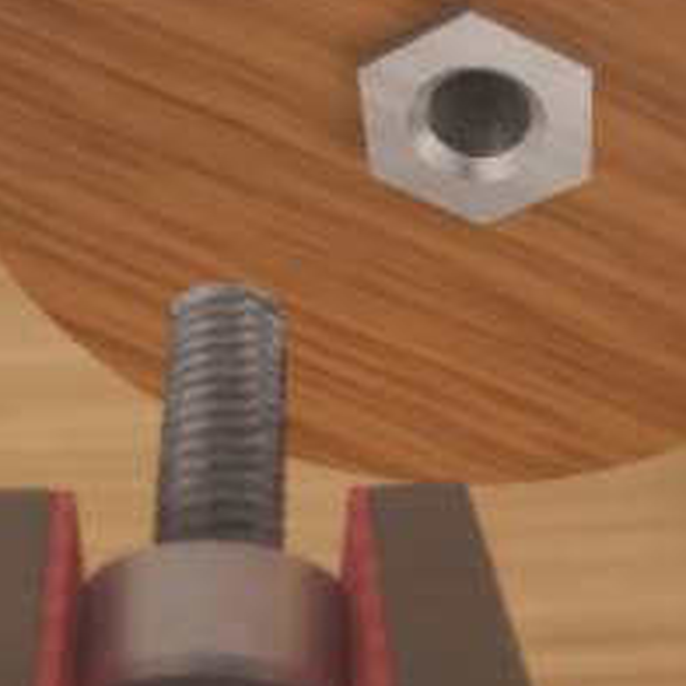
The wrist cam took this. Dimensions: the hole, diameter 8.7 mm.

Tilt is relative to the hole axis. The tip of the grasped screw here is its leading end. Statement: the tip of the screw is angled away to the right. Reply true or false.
false
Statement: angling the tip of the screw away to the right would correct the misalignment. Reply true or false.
true
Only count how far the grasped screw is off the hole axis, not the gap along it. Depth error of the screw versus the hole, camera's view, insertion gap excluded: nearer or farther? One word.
farther
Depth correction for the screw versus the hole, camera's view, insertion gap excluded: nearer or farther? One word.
nearer
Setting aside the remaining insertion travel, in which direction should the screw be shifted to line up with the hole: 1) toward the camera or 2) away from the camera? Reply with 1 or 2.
1
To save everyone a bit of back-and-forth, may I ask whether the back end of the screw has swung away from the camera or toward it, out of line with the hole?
Away
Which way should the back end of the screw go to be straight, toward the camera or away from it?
Toward the camera, by 3°.
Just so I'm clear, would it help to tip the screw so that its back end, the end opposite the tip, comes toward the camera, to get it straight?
Yes
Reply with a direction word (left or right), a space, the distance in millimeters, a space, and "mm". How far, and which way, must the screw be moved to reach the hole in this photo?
right 15 mm
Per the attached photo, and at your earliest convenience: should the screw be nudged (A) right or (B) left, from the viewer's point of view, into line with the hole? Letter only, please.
A
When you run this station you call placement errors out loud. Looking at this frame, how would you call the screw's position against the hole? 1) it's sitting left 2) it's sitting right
1
